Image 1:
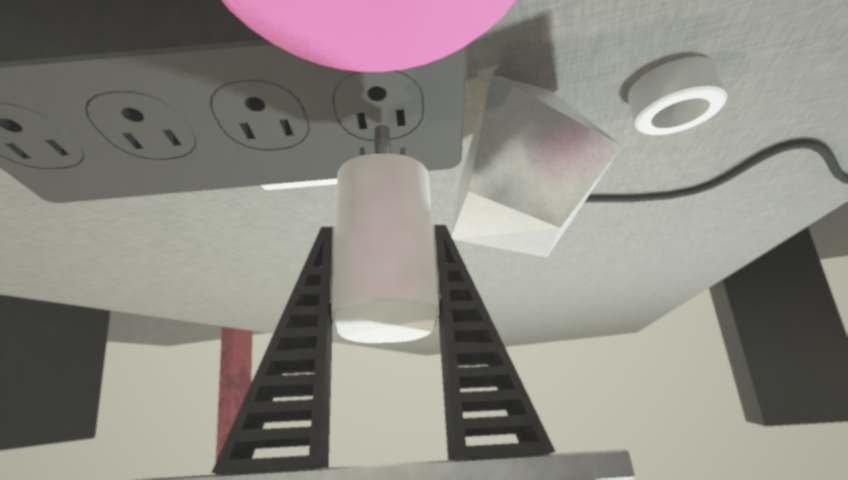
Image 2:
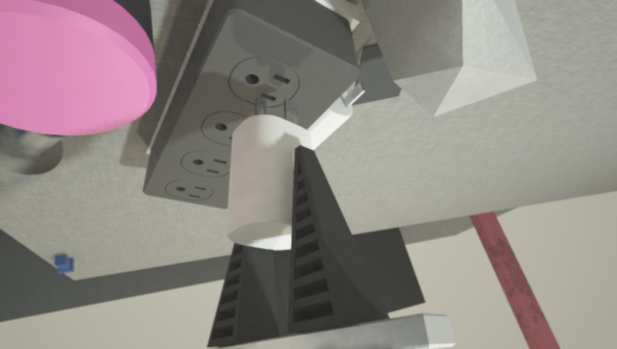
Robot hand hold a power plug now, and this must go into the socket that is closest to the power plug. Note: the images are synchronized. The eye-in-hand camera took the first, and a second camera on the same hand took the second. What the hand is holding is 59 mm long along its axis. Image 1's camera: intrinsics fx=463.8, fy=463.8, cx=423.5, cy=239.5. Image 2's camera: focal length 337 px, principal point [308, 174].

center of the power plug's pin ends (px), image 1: [382, 142]
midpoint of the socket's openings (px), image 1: [379, 108]
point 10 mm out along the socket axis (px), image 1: [380, 131]
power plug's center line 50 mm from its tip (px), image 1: [385, 290]
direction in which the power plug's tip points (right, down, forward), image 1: [-0.06, -0.87, 0.49]
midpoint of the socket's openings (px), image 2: [264, 84]
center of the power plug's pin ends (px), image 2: [272, 105]
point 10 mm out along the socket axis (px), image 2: [264, 101]
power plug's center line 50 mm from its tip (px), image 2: [273, 213]
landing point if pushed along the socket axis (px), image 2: [271, 86]
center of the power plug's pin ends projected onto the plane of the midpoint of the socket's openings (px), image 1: [381, 116]
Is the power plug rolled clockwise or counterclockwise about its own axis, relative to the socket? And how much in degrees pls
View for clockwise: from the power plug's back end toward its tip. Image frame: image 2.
clockwise, 6 deg
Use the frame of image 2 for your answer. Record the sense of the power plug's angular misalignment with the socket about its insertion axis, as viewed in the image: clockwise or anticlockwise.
clockwise
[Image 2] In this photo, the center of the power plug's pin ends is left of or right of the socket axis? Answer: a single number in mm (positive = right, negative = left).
3.3
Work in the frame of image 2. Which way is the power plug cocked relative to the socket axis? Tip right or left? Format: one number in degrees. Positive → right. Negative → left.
1
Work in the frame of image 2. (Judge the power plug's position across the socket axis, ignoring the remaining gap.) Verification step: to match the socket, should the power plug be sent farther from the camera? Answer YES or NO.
NO
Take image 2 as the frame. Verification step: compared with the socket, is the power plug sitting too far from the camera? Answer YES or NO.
YES
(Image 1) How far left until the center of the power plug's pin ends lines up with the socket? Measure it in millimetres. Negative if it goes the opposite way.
0.5
